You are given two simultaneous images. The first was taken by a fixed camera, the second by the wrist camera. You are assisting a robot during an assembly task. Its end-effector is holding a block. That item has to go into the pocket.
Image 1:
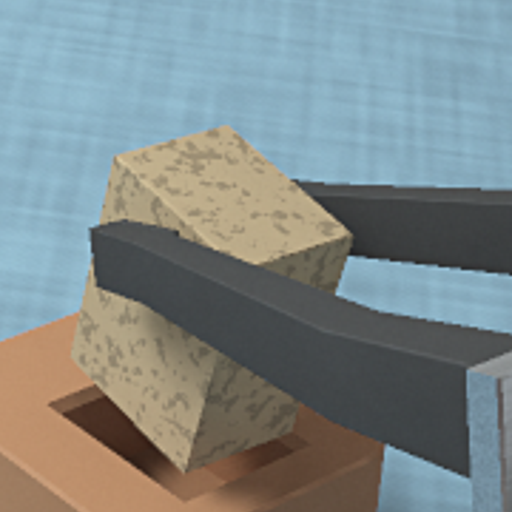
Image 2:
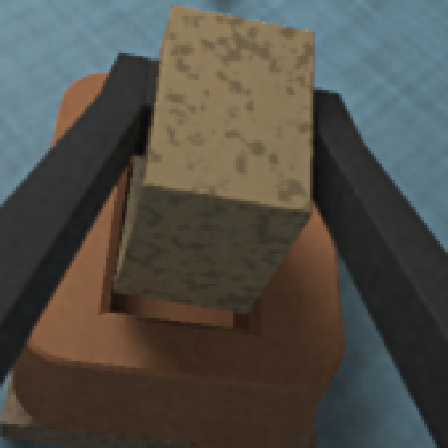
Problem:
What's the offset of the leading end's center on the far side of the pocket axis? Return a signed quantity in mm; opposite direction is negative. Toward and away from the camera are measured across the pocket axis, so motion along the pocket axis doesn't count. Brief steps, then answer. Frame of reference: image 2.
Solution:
Image 2: leading end at [189, 217], pocket at [185, 234]
Image 1: leading end at [179, 396], pocket at [177, 424]
Let g be the gap along the axis, d the offset away from image 2's camera, and s the offset to the right in image 2
s ≈ -0.1 mm
In image 2 it looks 3.5 mm out along the axis: 0.58 g + 0.81 d = 3.5
In image 1 it looks 5.3 mm out along the axis: 0.84 g + 0.46 d + 0.3 s = 5.3
Solving: g = 6.5 mm, d = -0.4 mm
Answer: -0.4
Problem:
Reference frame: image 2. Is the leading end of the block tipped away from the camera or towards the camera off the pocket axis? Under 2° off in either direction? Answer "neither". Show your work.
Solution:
Leading end at [189, 217]
30 mm back along its center line: [217, 148]
If it were straight, that would be at [213, 120]
The difference has a component of 24.2 px towards the camera
At about 4.14 px/mm, that's 24.2 / 4.14 = 5.8 mm
Its back end leans asin(5.8 / 30) = 11° that way, so its leading end points away from the camera
Answer: Away
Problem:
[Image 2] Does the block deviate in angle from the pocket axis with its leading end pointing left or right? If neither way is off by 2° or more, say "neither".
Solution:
Left
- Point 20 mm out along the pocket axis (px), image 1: [182, 333]
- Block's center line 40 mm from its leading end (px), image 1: [225, 225]
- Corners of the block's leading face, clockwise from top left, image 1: [69, 358], [176, 322], [290, 433], [183, 475]
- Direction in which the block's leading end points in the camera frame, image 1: [-0.21, 0.70, 0.68]
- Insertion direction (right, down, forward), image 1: [-0.05, 0.80, 0.59]
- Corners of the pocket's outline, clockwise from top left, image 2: [129, 157], [249, 173], [250, 324], [110, 307]
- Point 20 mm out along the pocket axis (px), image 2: [200, 174]
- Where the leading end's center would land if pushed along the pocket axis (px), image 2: [184, 236]
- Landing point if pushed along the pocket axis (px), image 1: [178, 425]
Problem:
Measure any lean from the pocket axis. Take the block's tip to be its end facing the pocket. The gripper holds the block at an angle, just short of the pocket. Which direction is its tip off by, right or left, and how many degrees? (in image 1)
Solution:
Left, 9 degrees
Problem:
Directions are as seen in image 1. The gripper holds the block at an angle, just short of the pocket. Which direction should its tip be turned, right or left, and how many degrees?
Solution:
Right, 9 degrees
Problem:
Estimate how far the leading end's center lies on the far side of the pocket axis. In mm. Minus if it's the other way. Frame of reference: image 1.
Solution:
-0.4
